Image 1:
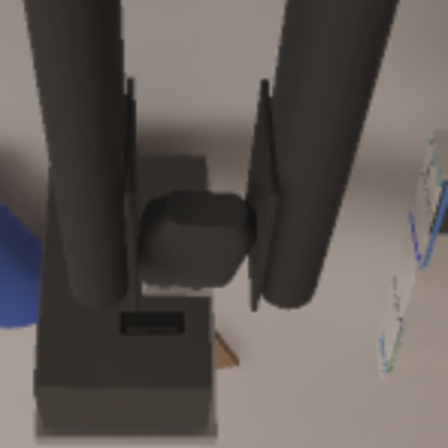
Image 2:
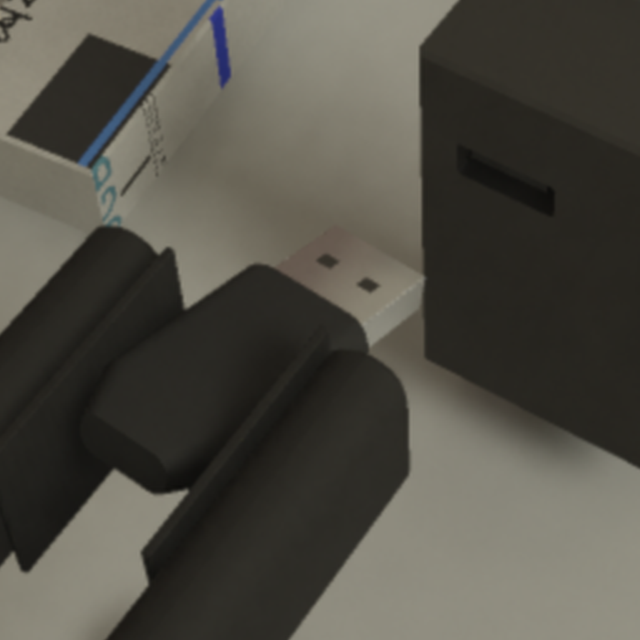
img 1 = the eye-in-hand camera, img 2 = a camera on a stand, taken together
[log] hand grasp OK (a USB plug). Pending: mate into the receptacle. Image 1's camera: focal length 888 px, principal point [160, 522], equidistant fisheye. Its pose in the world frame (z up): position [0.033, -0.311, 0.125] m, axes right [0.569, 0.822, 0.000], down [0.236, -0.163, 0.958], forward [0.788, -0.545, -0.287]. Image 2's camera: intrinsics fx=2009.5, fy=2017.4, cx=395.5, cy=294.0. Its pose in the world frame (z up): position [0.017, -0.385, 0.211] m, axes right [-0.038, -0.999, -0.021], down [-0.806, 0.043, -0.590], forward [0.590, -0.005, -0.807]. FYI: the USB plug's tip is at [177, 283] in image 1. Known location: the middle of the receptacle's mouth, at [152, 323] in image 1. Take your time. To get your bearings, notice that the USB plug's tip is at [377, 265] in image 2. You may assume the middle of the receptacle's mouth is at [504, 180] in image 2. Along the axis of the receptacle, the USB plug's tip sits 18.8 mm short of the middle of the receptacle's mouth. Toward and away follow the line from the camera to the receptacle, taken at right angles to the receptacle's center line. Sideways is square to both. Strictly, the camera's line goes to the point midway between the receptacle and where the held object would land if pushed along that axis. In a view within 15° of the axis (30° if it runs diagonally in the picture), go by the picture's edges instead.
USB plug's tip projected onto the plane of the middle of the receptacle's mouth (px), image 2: [470, 149]

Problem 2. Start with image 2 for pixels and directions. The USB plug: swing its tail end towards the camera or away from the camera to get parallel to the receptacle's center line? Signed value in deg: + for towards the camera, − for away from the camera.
-14.4

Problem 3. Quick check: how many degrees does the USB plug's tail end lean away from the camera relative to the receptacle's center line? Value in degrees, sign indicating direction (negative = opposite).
-14.4
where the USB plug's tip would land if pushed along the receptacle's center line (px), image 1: [175, 334]
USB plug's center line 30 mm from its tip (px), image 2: [191, 403]
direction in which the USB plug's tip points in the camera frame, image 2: [0.58, -0.45, 0.68]

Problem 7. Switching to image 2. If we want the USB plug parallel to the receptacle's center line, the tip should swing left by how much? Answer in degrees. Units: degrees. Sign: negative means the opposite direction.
+10.8
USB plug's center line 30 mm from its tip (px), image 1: [197, 230]

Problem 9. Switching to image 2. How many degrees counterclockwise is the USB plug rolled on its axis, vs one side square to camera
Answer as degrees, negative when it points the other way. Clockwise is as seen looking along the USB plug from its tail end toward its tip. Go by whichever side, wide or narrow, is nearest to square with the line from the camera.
+32.4

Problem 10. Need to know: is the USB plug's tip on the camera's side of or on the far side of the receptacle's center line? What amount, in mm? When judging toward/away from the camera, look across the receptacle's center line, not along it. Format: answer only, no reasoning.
camera's side, 0.7 mm
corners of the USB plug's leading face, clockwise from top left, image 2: [335, 222], [426, 276], [419, 309], [330, 256]
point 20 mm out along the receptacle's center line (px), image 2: [407, 306]
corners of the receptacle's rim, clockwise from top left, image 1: [120, 312], [184, 312], [184, 334], [119, 334]
